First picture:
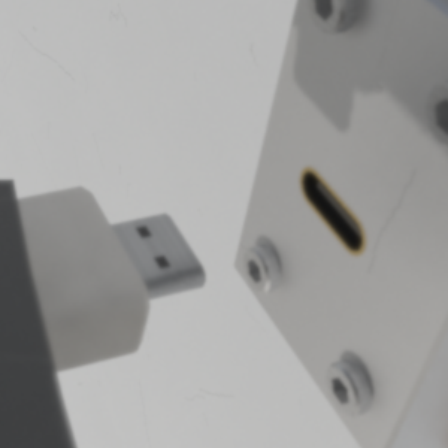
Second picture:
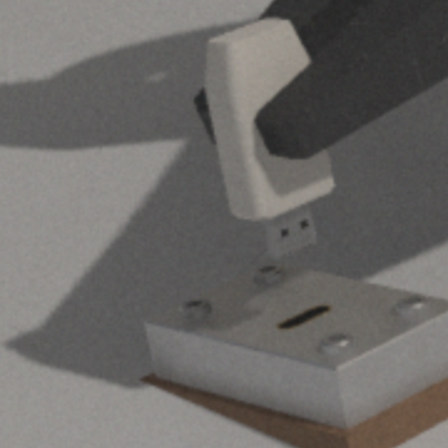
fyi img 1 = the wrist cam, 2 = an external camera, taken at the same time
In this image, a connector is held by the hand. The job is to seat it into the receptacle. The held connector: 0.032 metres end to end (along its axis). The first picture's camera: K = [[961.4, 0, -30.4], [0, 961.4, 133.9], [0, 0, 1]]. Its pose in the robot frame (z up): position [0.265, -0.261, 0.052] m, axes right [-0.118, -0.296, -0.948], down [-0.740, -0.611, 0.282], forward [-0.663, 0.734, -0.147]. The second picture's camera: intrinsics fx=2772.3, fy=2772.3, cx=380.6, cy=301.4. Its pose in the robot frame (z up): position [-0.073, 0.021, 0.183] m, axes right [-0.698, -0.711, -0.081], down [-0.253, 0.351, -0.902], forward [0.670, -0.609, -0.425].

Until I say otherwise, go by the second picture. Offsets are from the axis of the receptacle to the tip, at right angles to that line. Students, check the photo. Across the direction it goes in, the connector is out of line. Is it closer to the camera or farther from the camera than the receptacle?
Closer
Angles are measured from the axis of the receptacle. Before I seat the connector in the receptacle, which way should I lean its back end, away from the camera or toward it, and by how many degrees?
Toward the camera, by 2 degrees.
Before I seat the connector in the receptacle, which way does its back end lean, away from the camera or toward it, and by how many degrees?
Away from the camera, by 2 degrees.
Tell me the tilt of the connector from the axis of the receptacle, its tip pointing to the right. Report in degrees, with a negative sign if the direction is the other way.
+1
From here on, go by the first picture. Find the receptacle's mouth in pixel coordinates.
[331, 210]
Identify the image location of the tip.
[184, 248]
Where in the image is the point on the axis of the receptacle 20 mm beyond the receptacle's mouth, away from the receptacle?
[118, 263]
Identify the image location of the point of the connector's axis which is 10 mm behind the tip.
[79, 272]
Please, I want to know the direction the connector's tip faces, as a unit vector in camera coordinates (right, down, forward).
[0.95, -0.17, 0.24]
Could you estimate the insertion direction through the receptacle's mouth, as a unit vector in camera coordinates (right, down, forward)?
[0.96, -0.20, 0.22]
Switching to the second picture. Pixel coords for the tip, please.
[293, 249]
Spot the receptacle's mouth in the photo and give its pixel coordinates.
[304, 317]
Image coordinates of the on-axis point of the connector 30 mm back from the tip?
[251, 45]
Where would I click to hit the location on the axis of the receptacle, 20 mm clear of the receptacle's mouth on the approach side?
[280, 187]
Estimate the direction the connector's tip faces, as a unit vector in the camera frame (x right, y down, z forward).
[0.18, 0.93, 0.32]
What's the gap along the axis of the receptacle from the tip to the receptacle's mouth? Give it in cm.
1.21 cm
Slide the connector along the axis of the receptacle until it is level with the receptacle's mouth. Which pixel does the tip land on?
[307, 328]
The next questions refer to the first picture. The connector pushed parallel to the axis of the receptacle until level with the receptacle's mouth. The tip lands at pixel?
[305, 218]
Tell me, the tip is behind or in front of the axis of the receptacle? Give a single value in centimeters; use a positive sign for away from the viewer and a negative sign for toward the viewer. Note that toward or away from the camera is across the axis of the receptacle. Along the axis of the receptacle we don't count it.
+0.45
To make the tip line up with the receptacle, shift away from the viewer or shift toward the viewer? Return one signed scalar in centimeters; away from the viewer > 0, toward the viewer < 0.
-0.45
